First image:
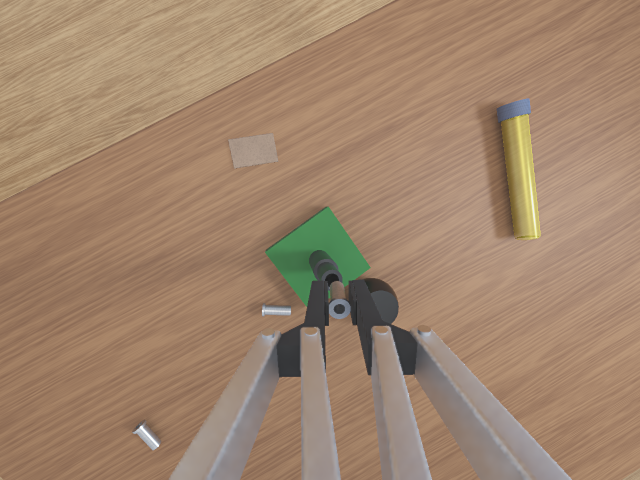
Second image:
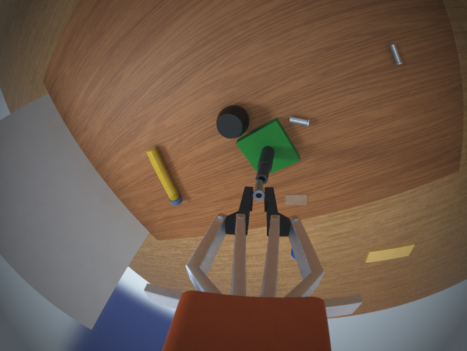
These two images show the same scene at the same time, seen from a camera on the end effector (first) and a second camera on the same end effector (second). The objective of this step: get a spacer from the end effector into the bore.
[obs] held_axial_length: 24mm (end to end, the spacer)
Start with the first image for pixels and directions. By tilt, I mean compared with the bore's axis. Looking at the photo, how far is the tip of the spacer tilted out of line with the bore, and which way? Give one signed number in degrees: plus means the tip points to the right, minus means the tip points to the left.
7.4°
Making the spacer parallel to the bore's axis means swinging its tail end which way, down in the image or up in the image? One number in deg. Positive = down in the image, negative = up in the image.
-9.3
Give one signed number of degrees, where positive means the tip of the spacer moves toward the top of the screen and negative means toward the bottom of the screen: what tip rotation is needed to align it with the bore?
-9.3
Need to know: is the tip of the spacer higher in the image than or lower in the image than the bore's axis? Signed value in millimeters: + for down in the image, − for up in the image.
2.0
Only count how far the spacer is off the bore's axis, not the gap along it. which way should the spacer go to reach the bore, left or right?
left
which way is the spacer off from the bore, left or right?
right
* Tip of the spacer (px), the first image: [336, 287]
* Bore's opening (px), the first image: [332, 280]
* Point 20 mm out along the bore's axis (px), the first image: [338, 290]
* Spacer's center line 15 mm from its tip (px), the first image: [338, 300]
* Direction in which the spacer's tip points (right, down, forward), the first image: [0.00, -0.29, 0.96]
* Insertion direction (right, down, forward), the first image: [-0.13, -0.13, 0.98]
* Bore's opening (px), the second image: [261, 179]
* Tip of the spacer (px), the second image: [259, 182]
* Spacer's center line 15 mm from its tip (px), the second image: [259, 190]
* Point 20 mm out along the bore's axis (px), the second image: [258, 191]
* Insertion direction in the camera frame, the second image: [0.25, -0.58, 0.78]
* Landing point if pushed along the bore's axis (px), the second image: [260, 177]
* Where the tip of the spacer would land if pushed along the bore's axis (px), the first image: [334, 283]
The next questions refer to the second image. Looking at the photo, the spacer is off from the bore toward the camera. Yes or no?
Yes
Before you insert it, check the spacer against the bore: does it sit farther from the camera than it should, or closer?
Closer
